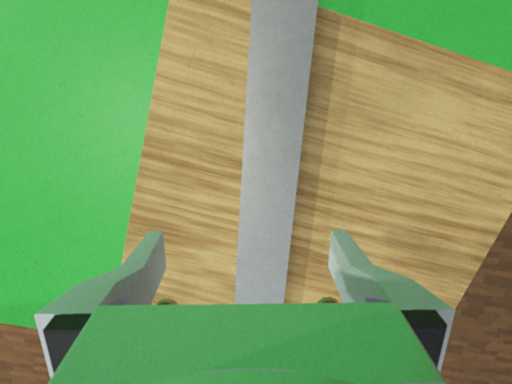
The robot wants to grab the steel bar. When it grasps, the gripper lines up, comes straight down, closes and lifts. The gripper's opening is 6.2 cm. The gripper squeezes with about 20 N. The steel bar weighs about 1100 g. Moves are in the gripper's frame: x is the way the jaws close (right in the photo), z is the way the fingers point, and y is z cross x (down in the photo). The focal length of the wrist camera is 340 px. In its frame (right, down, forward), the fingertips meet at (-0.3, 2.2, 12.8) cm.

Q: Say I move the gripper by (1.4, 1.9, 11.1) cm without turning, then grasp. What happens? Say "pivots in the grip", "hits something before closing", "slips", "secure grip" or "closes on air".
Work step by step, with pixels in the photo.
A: Open fingertips: (223, 195) and (311, 194)
Their height above the table: 0.9 cm
Way in: clear.
The fingers overlap it by 0.6 cm from their tips.
Width at the pads: 3.8 cm
Once gripped, the pads press on it head-on.
Weight: about 1100 g
Center of mass: (267, 193), 0.1 cm horizontally from the middle of where it's gripped
The pads can hold that.
Answer: secure grip

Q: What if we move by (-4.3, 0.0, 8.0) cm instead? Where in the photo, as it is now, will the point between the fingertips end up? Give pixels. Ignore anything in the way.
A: (175, 183)

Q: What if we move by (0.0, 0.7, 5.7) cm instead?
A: (247, 208)

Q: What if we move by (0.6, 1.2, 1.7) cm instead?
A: (261, 253)

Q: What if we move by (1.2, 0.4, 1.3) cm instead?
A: (276, 241)
